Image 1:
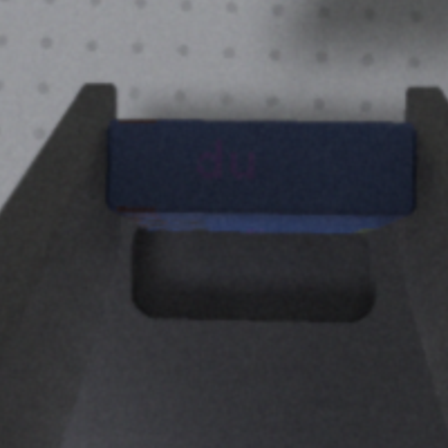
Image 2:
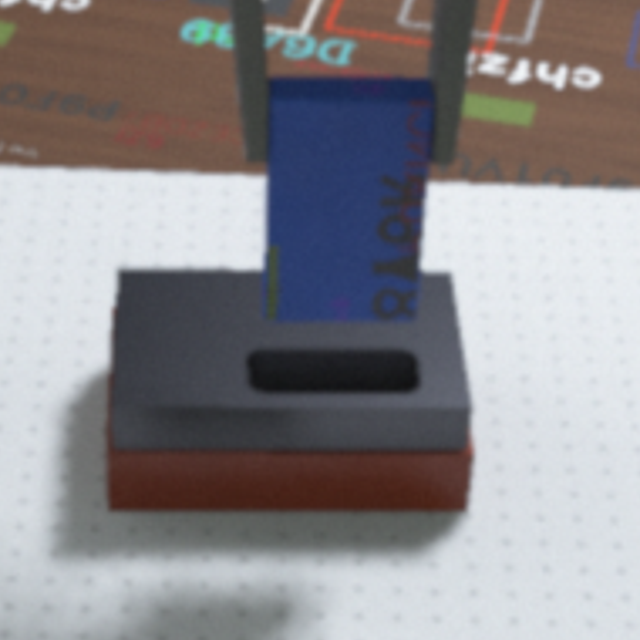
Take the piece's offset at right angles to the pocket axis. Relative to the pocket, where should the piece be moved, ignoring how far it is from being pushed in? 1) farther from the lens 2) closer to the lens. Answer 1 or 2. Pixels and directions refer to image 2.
1

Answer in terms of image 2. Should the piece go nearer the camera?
No
